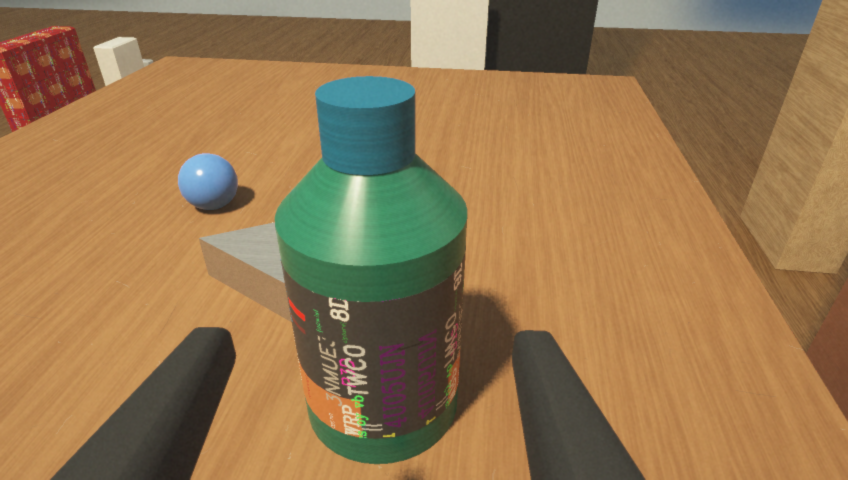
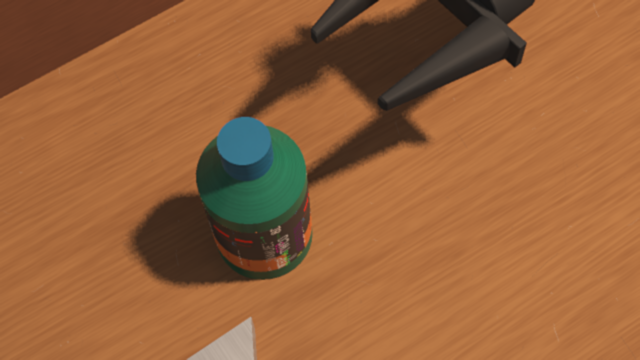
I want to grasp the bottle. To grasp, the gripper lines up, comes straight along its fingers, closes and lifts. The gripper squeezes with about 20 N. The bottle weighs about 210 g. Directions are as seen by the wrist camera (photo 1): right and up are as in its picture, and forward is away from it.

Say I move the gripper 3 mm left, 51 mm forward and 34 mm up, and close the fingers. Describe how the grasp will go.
It slips out as the fingers close.

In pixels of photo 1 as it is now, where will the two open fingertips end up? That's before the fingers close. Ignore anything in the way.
(286, 188) and (472, 189)

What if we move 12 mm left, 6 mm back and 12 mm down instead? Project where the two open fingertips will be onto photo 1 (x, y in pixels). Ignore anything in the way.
(152, 421) and (449, 424)
